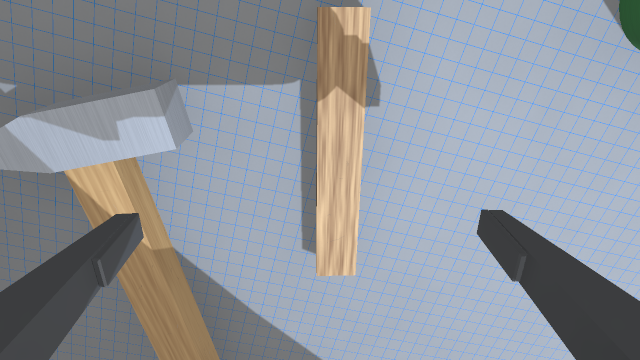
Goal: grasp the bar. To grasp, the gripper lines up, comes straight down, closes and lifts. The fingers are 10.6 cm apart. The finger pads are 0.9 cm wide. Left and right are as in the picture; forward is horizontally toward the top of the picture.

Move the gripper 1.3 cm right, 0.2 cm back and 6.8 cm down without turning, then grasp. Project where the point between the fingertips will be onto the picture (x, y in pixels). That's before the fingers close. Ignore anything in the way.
(338, 153)

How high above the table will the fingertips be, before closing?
0.8 cm

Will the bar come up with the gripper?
Yes.

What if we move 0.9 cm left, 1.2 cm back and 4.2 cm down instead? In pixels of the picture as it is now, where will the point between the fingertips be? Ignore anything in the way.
(290, 197)

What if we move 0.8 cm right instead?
(335, 222)
